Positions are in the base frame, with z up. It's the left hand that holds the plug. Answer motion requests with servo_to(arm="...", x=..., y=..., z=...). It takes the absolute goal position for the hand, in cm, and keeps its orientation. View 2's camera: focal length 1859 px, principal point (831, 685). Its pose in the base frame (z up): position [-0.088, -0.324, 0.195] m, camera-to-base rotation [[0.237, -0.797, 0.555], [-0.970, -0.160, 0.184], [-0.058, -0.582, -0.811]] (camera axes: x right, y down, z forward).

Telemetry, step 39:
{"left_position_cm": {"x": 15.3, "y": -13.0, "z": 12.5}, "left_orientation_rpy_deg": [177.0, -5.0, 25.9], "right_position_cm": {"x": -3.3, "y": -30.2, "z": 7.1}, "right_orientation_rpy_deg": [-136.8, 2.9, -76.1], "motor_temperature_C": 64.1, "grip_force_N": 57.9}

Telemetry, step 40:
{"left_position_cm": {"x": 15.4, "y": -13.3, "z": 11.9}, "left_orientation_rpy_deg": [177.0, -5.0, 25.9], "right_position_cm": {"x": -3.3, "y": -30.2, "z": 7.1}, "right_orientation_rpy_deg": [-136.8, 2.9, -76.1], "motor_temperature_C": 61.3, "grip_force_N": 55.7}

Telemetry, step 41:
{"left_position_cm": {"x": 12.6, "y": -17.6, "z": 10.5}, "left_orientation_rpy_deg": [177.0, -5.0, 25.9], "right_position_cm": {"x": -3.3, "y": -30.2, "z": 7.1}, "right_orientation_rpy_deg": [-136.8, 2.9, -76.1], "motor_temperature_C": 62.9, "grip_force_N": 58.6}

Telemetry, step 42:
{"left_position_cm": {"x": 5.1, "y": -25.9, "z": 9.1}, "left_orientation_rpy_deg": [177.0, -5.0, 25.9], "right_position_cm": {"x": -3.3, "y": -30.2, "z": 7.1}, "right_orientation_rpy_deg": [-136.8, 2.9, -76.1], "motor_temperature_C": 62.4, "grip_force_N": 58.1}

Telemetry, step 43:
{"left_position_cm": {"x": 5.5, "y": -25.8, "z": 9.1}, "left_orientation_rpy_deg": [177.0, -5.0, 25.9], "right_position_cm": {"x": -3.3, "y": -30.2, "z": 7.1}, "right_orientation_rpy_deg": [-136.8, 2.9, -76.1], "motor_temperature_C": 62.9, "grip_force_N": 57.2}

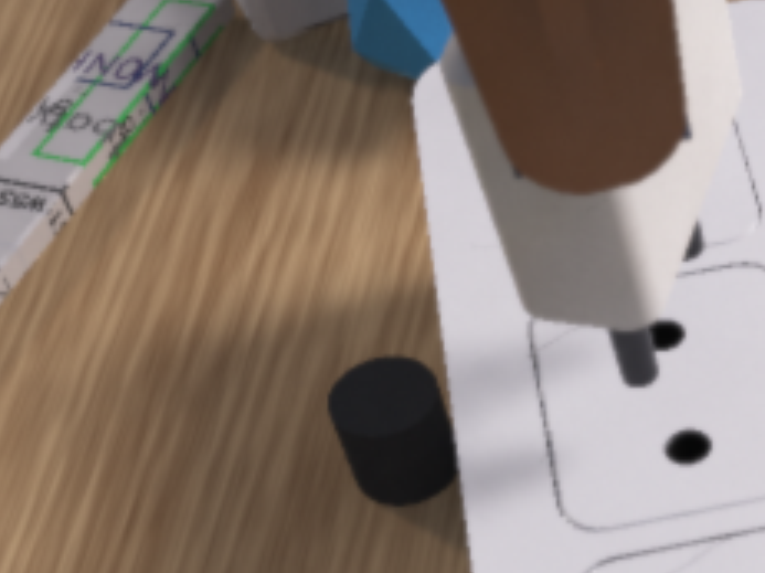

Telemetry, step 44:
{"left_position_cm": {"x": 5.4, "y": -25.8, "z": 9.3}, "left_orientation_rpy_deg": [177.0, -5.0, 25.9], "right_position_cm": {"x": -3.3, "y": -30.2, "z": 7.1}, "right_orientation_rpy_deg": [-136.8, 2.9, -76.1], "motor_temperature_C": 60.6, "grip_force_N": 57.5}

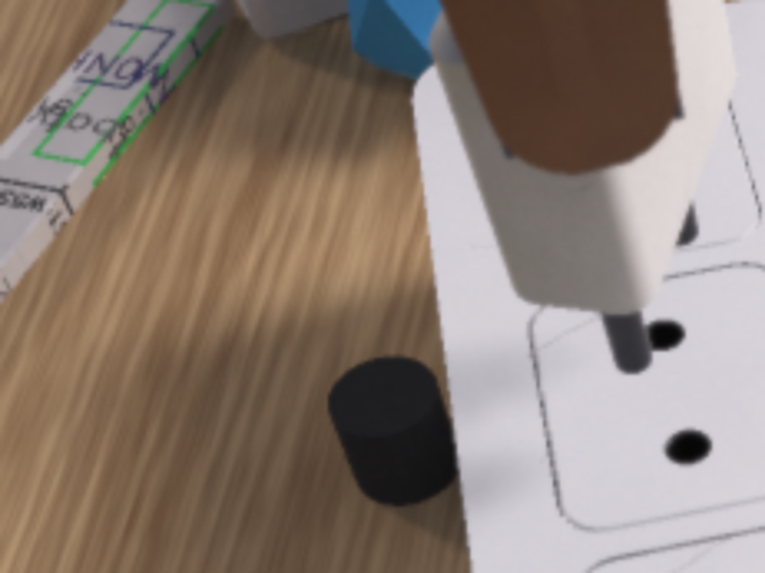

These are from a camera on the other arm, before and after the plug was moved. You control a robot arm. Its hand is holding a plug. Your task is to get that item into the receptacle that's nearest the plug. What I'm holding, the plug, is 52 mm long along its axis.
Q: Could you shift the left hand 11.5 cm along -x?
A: servo_to(arm="left", x=-6.1, y=-25.8, z=9.3)

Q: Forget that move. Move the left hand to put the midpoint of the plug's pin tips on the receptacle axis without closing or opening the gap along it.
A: servo_to(arm="left", x=5.2, y=-25.9, z=9.3)
